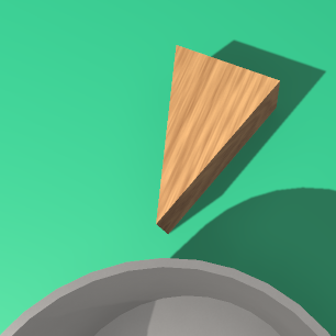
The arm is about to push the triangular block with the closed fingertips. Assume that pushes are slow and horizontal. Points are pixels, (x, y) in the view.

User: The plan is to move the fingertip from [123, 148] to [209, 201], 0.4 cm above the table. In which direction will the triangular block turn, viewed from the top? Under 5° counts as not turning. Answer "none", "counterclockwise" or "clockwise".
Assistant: counterclockwise
